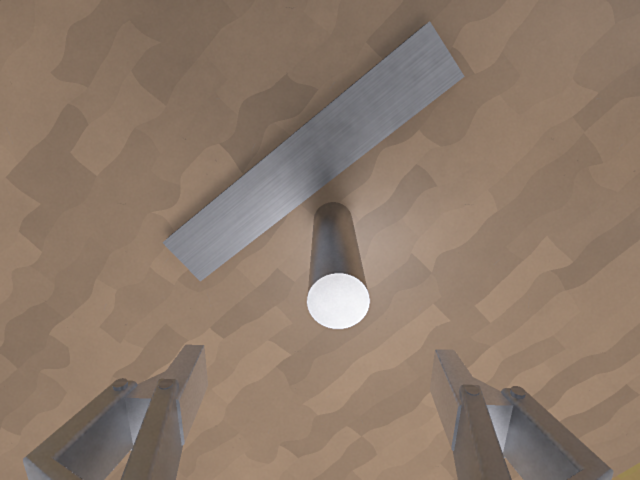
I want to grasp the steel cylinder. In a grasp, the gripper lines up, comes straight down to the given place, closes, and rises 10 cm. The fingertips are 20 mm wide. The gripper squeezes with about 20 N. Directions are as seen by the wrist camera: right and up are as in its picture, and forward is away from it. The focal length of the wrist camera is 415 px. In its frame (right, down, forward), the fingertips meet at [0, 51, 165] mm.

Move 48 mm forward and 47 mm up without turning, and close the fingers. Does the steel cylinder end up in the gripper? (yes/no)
yes
